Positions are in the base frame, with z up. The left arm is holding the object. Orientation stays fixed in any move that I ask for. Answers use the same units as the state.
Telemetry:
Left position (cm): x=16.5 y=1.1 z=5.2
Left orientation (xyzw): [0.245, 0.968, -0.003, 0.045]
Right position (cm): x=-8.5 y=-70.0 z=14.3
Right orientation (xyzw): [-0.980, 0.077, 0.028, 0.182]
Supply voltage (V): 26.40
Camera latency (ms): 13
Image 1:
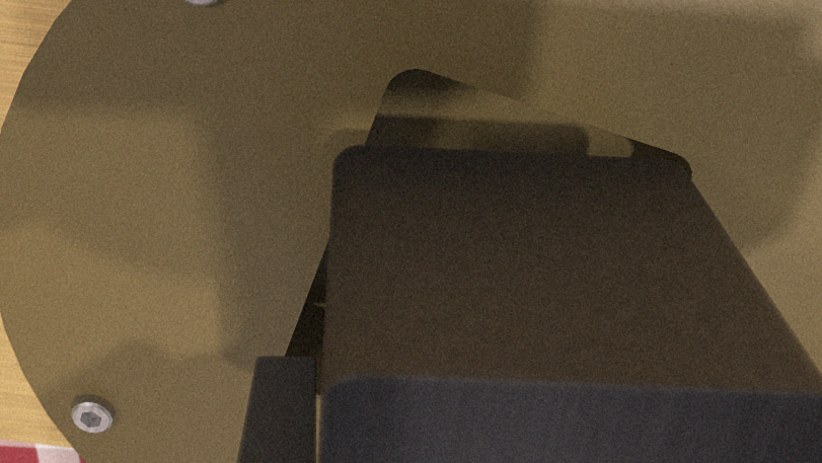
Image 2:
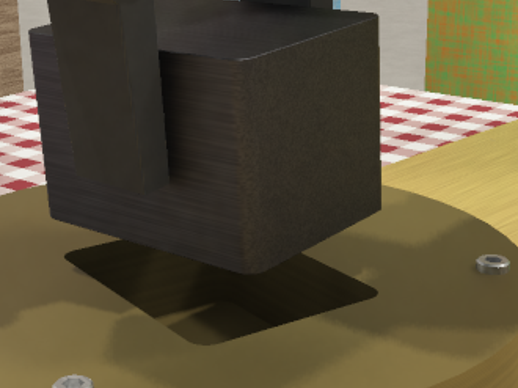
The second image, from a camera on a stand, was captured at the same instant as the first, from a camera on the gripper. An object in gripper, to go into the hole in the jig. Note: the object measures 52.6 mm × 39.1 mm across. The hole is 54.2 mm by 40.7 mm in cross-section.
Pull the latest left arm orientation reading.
[0.245, 0.968, -0.003, 0.045]
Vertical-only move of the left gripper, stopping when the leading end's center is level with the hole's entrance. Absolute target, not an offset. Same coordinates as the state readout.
x=16.5 y=1.1 z=3.9
